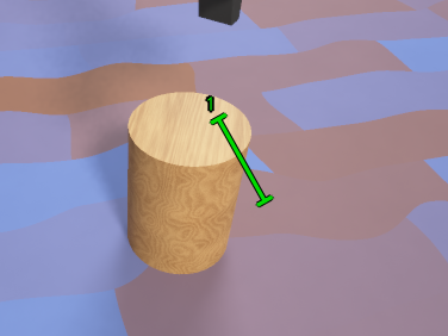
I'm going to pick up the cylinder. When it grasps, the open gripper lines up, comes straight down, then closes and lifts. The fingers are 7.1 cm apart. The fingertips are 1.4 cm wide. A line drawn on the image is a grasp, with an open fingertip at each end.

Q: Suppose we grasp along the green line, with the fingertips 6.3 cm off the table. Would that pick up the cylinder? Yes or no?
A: No
